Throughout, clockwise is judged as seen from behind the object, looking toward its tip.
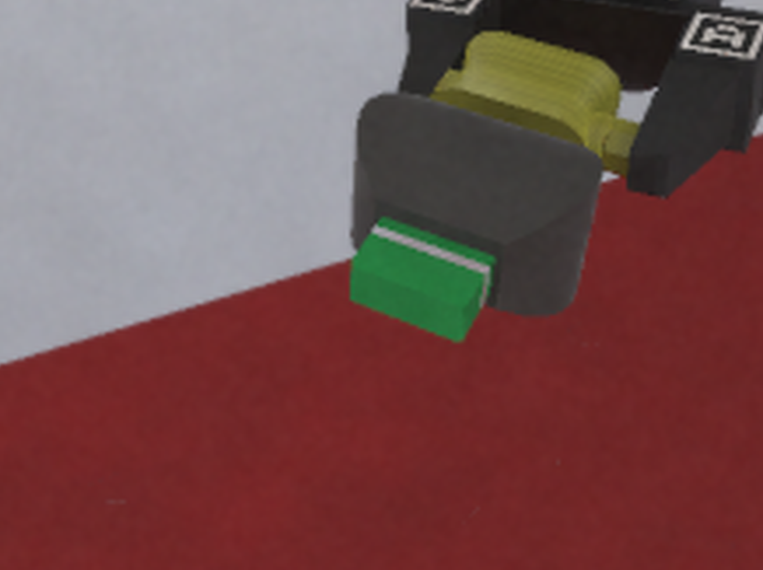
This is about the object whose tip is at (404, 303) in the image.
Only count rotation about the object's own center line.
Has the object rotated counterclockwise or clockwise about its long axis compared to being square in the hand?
counterclockwise
